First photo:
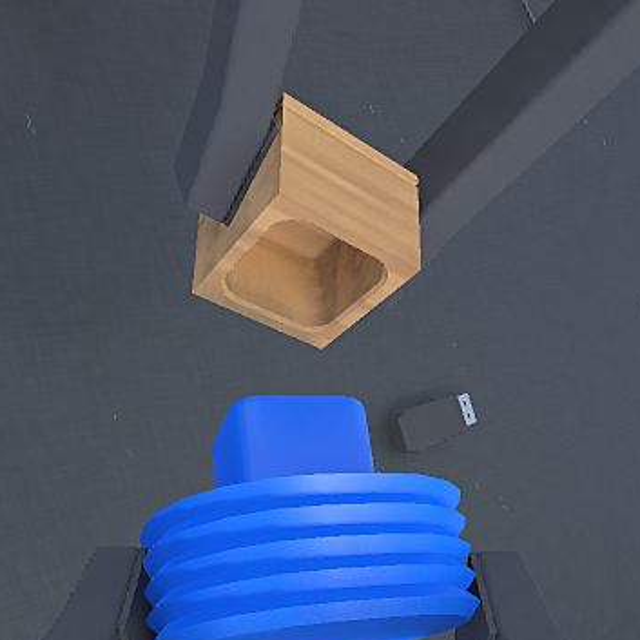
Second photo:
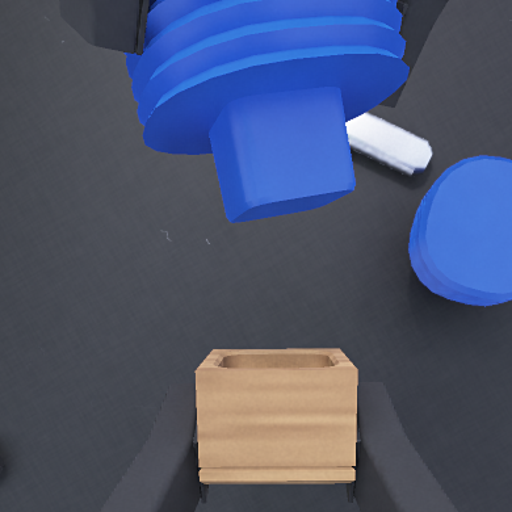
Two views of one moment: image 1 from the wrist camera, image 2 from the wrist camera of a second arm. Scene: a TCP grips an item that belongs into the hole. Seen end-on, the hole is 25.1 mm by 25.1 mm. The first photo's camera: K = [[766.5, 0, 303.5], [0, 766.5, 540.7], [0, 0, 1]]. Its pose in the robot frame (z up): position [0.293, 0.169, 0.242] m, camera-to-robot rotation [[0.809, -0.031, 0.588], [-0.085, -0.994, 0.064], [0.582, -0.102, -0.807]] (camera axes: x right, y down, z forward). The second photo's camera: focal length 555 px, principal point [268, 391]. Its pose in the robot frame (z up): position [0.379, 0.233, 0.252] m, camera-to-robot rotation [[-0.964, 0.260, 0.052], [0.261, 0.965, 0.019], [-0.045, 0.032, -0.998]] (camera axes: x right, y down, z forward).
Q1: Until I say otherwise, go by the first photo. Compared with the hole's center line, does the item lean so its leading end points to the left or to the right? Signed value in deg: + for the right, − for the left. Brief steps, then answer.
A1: Leading end at [285, 423]
30 mm back along its center line: [306, 589]
If it were straight, that would be at [279, 585]
The difference has a component of 27.5 px to the right
At about 6.03 px/mm, that's 27.5 / 6.03 = 4.6 mm
Its back end leans asin(4.6 / 30) = 9° that way, so its leading end points to the left
Answer: -9

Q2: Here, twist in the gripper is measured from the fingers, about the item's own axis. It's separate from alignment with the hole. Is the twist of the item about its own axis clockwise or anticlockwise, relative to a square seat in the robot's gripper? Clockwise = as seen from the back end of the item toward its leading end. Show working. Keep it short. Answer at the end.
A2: Across its leading end, its midline runs from [222, 423] to [344, 423]
Square in the fingers, that would run from [221, 431] to [348, 416]
So it's rolled about 17° clockwise
Answer: clockwise

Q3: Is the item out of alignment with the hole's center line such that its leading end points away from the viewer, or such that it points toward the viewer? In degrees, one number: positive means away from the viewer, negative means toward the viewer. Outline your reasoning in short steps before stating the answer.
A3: If it were straight, the item would be seen about 61° from end-on
It's seen about 67° from end-on
Its back end leans 67 - 61 = 6° away from the viewer, so its leading end points toward the viewer
Answer: -6

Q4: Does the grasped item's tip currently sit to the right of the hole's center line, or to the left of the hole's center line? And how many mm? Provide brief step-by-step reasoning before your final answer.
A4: Leading end at [285, 423], hole at [303, 281]
Gap along the axis ≈ 32.3 mm
Pushed straight in, it lands at [290, 275]
Its miss has a component of 13.4 px to the left
Scale that way ≈ 5.17 px/mm
Offset = 13.4 / 5.17 = 2.6 mm
Answer: left, 2.6 mm

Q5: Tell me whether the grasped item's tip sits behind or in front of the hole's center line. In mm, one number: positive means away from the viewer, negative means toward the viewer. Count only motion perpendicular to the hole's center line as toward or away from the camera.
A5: -1.6

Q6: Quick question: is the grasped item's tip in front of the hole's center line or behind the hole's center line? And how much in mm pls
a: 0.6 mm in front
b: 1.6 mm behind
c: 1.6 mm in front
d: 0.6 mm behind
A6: c

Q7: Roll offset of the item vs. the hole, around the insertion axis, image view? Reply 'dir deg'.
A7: ccw 18

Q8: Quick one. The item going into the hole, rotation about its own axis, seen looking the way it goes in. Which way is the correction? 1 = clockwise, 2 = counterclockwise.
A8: 1
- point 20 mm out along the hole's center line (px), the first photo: [301, 369]
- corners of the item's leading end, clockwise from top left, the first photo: [235, 395], [367, 396], [325, 447], [210, 448]
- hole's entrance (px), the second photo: [276, 358]
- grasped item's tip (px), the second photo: [289, 207]
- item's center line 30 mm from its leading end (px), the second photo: [260, 55]
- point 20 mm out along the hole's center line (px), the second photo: [275, 267]
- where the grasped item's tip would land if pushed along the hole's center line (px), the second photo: [289, 358]
